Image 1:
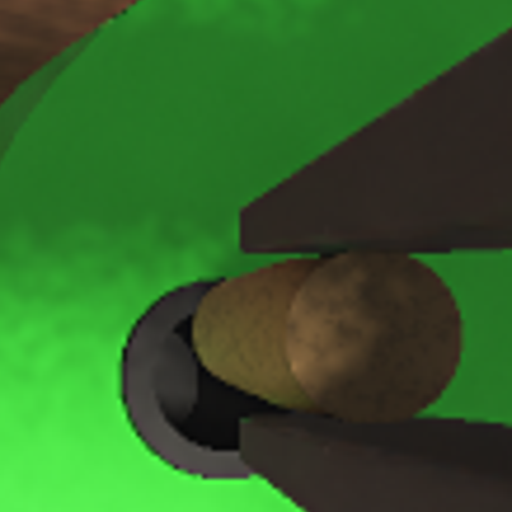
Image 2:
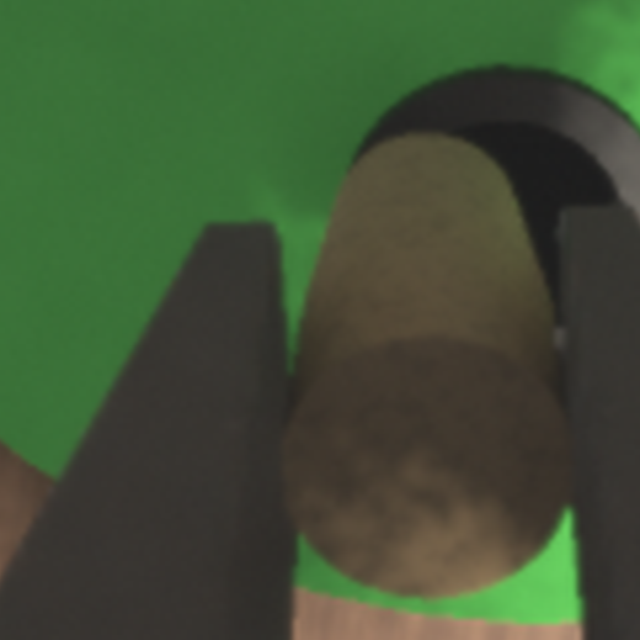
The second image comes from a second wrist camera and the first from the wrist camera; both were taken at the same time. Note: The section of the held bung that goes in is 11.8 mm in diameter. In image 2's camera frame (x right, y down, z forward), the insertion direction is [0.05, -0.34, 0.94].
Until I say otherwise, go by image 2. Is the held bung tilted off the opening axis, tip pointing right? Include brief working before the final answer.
Tip at [425, 218]
20 mm back along its center line: [427, 397]
If it were straight, that would be at [407, 397]
The difference has a component of 20.0 px right
At about 22.73 px/mm, that's 20.0 / 22.73 = 0.9 mm
Its back end leans asin(0.9 / 20) = 3° that way, so its tip points left
Answer: no
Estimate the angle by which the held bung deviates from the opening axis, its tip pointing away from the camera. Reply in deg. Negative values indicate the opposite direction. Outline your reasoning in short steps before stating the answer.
If it were straight, the held bung would be seen about 23° from end-on
It's seen about 23° from end-on
Its back end leans 23 - 23 = 0°
Answer: 0
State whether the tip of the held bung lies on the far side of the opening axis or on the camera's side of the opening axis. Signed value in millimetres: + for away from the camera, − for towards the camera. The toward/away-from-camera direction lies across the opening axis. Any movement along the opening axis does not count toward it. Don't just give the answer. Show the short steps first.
Image 2: tip at [425, 218], opening at [506, 231]
Image 1: tip at [247, 331], opening at [225, 378]
Let g be the gap along the axis, d the offset away from image 2's camera, and s the offset to the right in image 2
s ≈ -4.1 mm
In image 2 it looks -0.5 mm out along the axis: 0.4 g + 0.92 d + 0.03 s = -0.5
In image 1 it looks 1.9 mm out along the axis: 0.31 g - 0.94 d - 0.12 s = 1.9
Solving: g = 1.4 mm, d = -1.0 mm
Answer: -1.0
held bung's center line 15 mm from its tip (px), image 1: [313, 334]
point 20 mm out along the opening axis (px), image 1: [312, 377]
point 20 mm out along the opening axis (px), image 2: [499, 410]
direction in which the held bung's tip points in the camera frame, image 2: [0.01, -0.34, 0.94]
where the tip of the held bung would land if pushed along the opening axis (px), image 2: [426, 206]
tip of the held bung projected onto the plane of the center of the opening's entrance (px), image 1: [241, 331]
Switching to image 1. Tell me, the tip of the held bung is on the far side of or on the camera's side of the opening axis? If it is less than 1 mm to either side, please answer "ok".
far side
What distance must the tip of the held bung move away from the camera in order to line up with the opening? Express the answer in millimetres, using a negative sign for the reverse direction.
-1.7
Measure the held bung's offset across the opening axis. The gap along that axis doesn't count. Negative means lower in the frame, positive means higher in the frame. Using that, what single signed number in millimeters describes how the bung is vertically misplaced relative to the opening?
+3.9 mm
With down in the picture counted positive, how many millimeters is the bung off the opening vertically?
-3.9 mm
